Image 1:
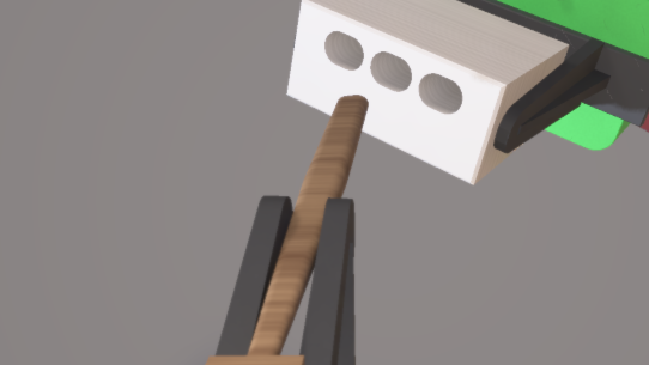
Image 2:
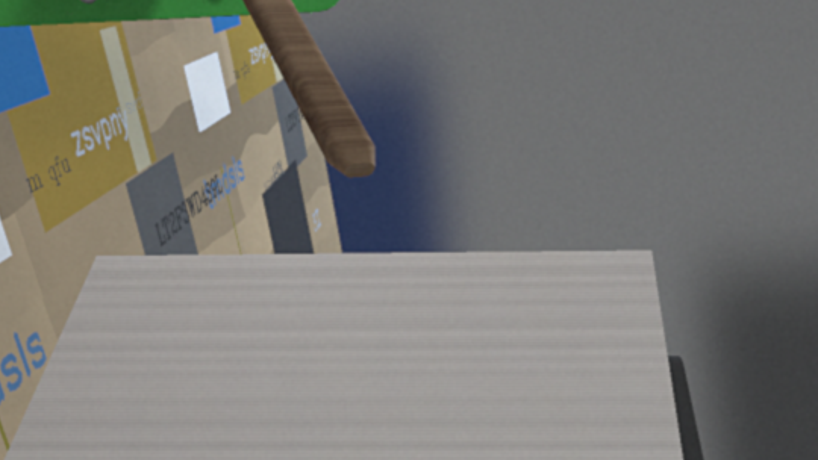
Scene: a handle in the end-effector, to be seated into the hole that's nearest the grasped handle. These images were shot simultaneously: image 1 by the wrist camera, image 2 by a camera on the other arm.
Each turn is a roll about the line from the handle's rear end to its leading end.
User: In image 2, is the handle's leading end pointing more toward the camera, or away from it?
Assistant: toward

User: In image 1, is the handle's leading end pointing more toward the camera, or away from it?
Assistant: away

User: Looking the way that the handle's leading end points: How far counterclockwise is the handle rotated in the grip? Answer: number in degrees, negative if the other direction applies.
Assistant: +3
